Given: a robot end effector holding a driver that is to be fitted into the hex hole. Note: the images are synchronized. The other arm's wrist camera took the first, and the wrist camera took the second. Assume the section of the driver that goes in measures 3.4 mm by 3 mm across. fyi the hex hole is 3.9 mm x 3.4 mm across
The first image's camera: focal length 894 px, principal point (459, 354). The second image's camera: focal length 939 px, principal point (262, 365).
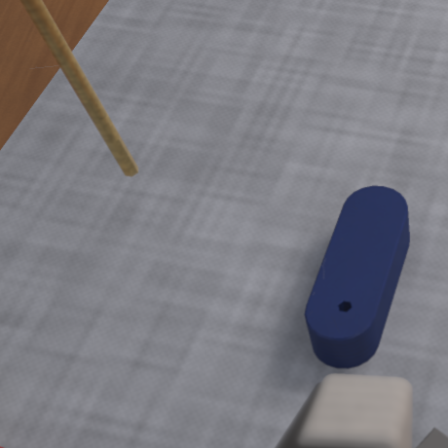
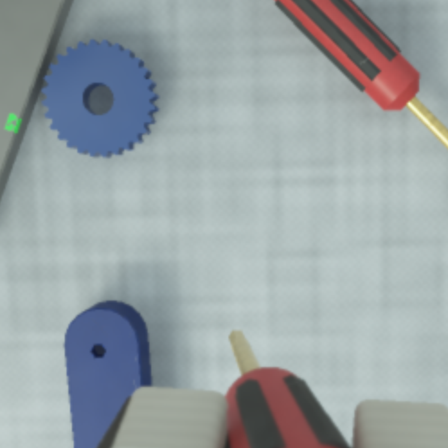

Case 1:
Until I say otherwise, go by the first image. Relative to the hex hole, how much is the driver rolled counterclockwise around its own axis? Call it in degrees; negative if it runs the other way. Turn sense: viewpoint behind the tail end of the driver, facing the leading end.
-6
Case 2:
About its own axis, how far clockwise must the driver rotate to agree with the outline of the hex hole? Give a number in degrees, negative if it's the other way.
-6
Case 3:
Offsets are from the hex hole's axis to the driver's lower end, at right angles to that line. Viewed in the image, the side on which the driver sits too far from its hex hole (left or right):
Left
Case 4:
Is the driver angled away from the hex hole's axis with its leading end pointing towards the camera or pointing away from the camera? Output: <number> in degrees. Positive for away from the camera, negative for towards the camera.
-4
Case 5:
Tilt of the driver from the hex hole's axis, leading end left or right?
right
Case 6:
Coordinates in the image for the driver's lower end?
(132, 172)
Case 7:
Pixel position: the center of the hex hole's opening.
(344, 306)
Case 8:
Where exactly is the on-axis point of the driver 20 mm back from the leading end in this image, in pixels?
(90, 100)
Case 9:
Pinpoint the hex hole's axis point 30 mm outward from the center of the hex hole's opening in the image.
(331, 233)
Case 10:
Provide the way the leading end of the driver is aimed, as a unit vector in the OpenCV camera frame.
[0.13, 0.56, 0.81]
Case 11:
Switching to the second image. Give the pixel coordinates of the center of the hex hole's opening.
(98, 351)
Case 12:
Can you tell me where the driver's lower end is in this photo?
(236, 337)
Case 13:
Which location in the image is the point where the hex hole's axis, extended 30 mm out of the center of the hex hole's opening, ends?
(70, 375)
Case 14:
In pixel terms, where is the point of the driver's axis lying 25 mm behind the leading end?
(246, 360)
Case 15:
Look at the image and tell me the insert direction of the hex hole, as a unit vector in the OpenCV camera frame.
[0.04, -0.19, 0.98]
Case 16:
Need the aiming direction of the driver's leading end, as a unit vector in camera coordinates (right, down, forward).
[-0.09, -0.19, 0.98]
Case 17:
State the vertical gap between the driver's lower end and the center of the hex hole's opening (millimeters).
53.7
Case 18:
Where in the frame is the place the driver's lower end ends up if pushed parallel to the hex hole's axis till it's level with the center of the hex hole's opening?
(251, 301)
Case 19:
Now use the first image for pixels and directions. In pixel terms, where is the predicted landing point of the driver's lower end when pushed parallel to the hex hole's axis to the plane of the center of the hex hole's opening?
(192, 313)
